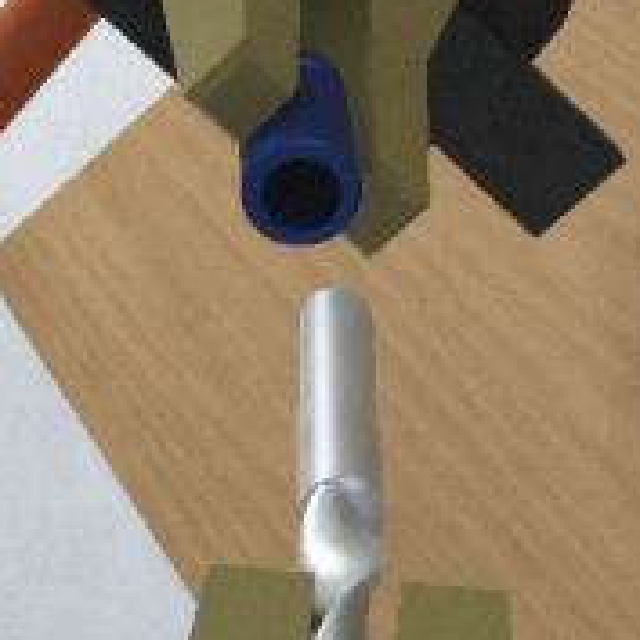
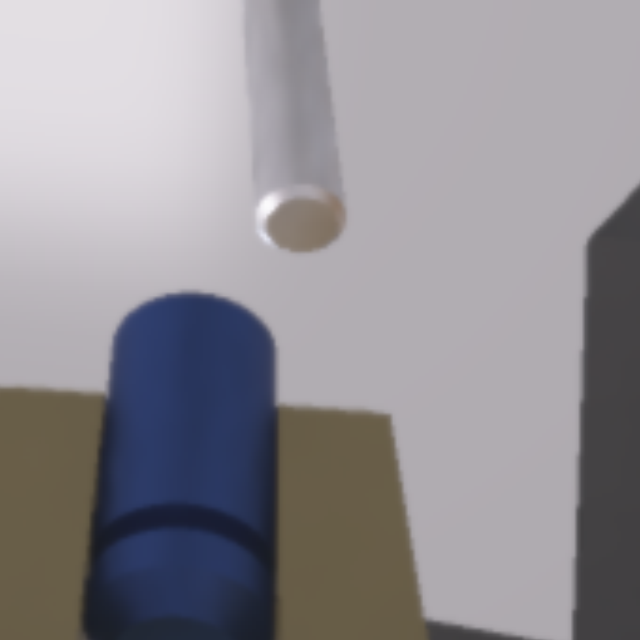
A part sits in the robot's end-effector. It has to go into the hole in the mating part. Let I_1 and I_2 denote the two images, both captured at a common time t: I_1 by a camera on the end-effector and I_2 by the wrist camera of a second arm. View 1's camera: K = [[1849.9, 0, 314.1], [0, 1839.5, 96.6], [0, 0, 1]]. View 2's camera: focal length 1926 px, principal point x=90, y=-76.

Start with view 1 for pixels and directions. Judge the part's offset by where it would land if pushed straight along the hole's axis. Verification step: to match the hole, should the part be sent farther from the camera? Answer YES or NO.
NO
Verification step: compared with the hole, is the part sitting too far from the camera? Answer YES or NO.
YES
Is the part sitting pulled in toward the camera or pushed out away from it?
Pushed out away from the camera, 7.4 mm.
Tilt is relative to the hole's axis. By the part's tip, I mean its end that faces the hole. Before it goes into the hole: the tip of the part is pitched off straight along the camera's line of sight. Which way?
Away from the lens
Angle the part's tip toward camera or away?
toward
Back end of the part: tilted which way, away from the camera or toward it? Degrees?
Toward the camera, 2°
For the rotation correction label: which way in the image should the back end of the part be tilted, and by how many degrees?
Right, 3°
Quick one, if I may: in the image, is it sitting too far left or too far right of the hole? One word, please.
right
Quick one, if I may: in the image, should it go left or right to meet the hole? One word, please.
left
